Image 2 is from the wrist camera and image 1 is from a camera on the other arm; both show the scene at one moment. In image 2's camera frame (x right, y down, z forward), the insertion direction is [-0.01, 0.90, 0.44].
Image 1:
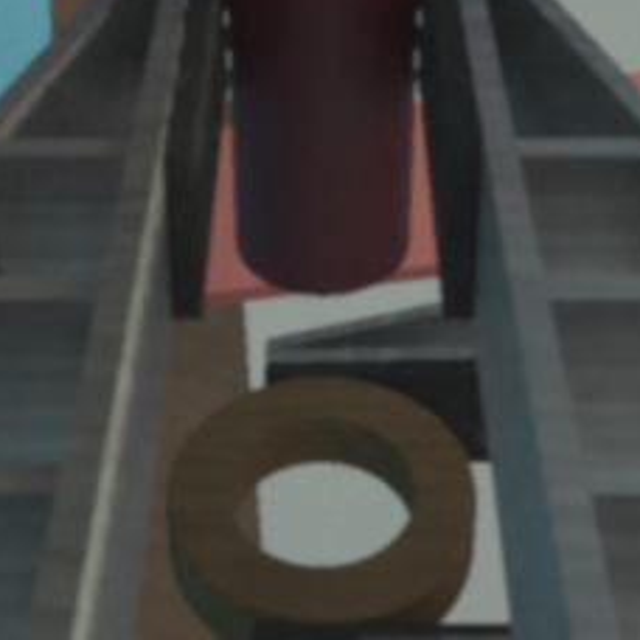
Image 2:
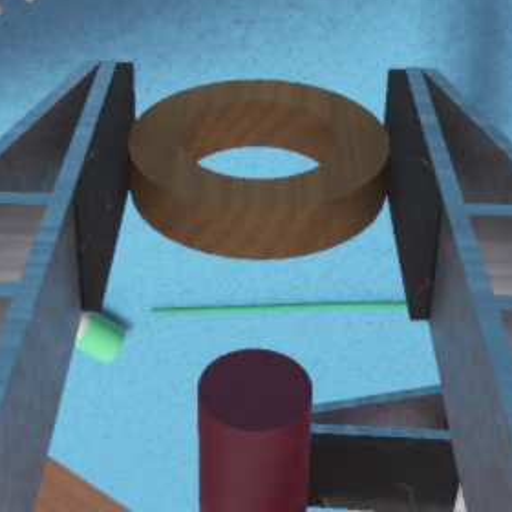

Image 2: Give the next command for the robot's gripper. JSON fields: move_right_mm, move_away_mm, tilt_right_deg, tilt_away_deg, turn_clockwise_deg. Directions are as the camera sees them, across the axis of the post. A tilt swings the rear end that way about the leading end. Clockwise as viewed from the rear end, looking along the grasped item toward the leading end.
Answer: {"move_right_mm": 0.1, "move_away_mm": -0.1, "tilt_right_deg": 0, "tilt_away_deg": 0, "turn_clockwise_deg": 0}
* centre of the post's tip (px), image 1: (322, 237)
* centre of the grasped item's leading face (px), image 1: (321, 488)
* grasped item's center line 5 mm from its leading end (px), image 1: (321, 529)
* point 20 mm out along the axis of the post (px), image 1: (322, 429)
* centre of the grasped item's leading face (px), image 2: (257, 185)
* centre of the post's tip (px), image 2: (255, 387)
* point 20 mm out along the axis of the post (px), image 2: (258, 242)
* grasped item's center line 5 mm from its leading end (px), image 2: (258, 142)
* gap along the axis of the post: 0.0270 m
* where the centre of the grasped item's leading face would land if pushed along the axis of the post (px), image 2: (254, 387)
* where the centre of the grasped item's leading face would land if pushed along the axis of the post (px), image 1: (321, 236)
